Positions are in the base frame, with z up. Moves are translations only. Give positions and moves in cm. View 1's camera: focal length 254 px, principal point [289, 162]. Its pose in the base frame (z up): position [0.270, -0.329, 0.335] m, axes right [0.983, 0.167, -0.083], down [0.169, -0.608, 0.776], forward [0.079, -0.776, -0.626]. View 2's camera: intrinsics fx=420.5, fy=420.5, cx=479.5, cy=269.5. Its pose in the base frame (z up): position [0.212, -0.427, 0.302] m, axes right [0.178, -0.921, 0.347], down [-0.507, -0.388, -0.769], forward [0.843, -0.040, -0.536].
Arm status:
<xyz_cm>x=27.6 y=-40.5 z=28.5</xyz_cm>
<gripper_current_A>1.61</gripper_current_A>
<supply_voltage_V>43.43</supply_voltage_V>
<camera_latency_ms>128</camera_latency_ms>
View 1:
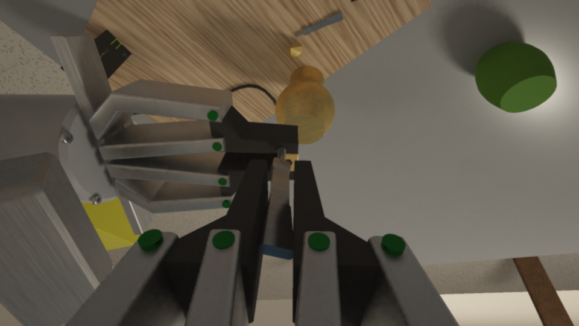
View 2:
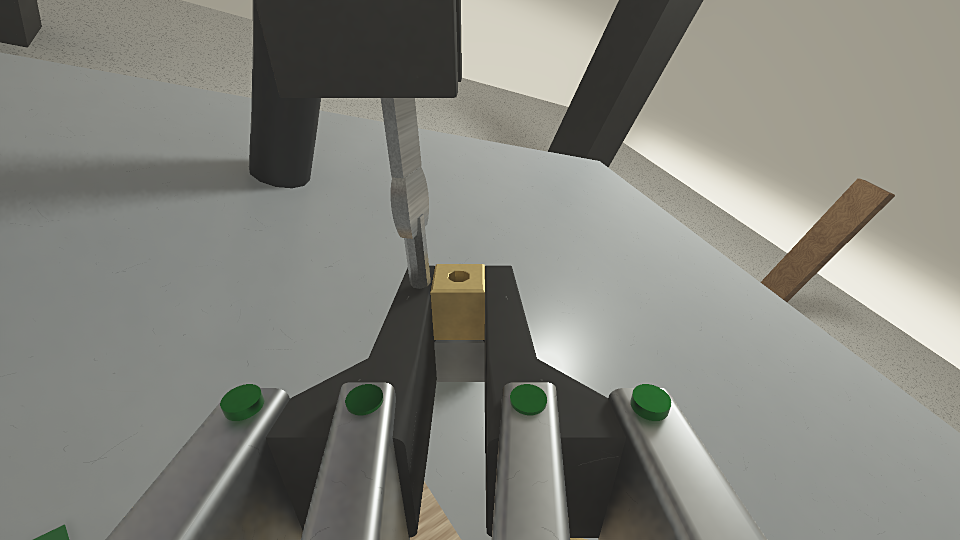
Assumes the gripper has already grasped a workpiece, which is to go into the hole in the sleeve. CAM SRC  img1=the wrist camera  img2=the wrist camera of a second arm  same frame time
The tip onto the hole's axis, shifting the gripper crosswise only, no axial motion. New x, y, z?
x=28.0 y=-41.1 z=28.7
